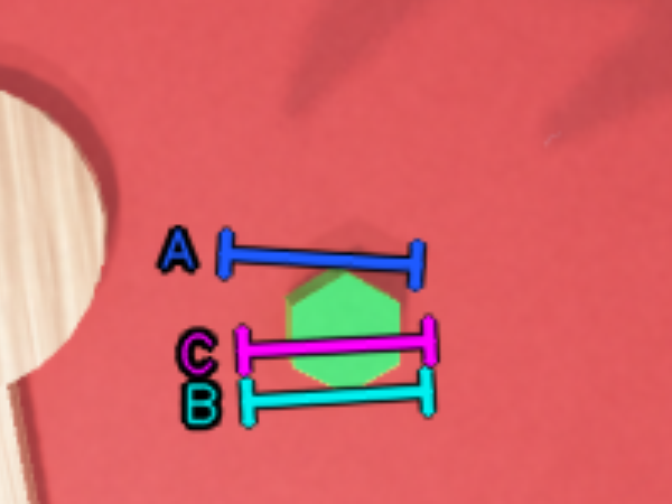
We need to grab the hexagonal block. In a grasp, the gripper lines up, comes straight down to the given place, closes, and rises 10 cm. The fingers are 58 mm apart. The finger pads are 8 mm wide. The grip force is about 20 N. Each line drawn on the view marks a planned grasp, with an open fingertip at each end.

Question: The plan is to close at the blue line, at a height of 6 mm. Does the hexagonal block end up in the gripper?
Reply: No.
